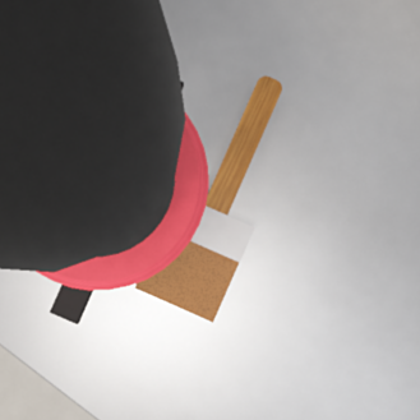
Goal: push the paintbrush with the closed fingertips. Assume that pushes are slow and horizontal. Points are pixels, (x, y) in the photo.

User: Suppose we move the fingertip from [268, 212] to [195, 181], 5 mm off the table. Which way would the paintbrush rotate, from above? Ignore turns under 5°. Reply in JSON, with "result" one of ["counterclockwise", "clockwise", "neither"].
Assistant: {"result": "counterclockwise"}
